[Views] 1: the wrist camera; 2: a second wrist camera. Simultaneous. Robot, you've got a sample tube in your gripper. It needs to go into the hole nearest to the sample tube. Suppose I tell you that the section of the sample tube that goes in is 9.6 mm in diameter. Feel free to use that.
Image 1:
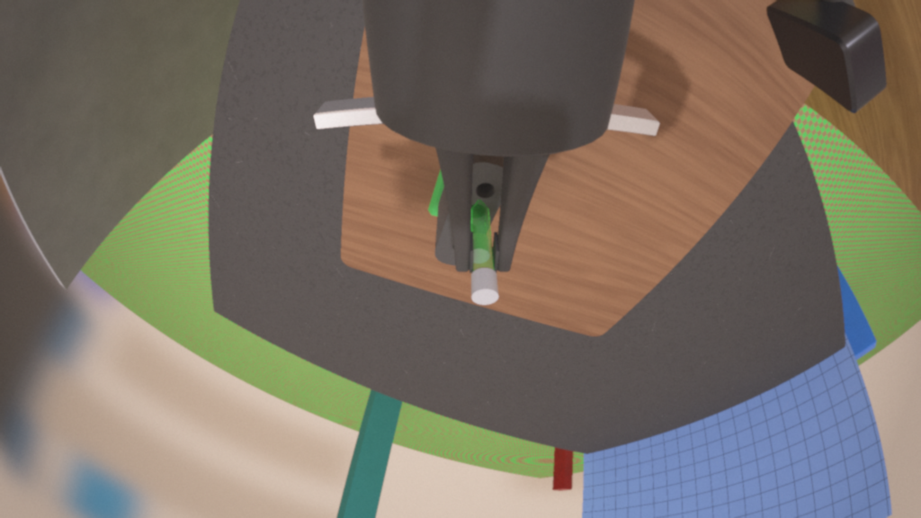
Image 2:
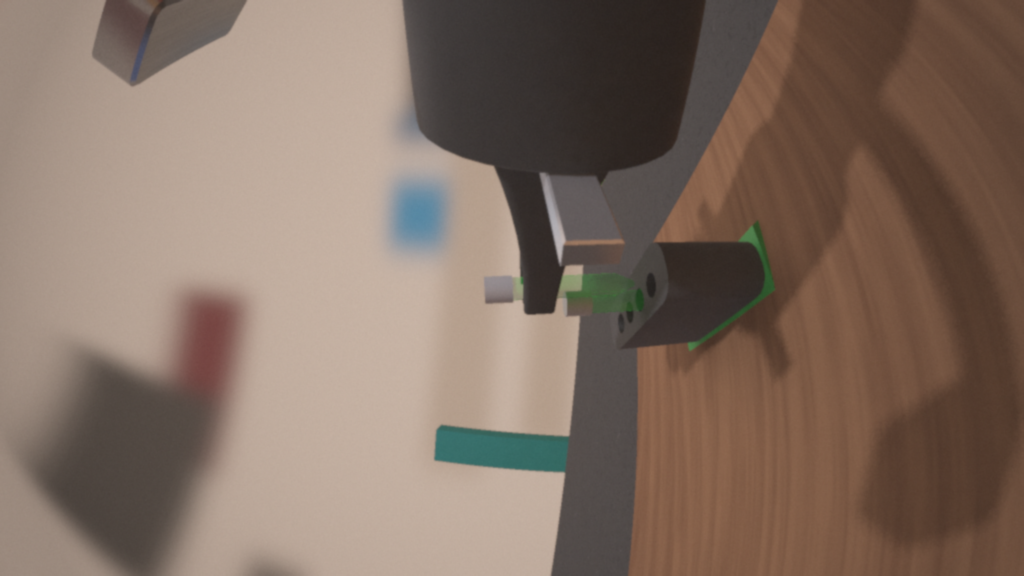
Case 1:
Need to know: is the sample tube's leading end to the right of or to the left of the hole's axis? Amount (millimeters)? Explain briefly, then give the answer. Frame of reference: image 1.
Tip at [479, 201], hole at [485, 190]
Gap along the axis ≈ 6.6 mm
Pushed straight in, it lands at [478, 193]
Its miss has a component of 6.7 px to the left
Scale that way ≈ 1.76 px/mm
Offset = 6.7 / 1.76 = 3.8 mm
Answer: Left, 3.8 mm
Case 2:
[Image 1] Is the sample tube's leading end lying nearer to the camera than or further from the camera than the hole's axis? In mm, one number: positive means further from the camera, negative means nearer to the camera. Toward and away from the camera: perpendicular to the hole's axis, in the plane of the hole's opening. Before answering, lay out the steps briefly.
Image 1: tip at [479, 201], hole at [485, 190]
Image 2: tip at [633, 283], hole at [650, 285]
Let g be the gap along the axis, d the offset away from image 1's camera, and s the offset to the right in image 1
s ≈ -3.8 mm
In image 1 it looks 5.5 mm out along the axis: 0.6 g + 0.8 d + 0.01 s = 5.5
In image 2 it looks 7.7 mm out along the axis: 0.92 g + 0.27 d - 0.29 s = 7.7
Solving: g = 6.6 mm, d = 2.0 mm
Answer: 2.0
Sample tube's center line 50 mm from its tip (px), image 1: [483, 270]
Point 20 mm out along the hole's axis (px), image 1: [487, 213]
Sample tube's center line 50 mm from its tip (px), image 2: [520, 288]
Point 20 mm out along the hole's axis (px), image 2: [607, 287]
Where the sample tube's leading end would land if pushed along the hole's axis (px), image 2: [647, 282]
